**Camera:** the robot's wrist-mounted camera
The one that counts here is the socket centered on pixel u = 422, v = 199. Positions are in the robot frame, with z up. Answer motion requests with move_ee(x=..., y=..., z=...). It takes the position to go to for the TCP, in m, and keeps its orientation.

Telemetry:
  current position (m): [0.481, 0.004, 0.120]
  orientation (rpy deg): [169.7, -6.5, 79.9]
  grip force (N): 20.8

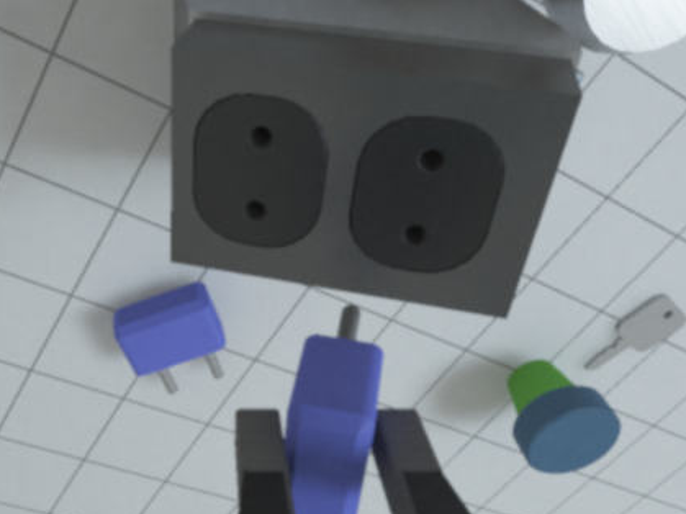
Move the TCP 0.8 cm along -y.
move_ee(x=0.481, y=-0.004, z=0.120)
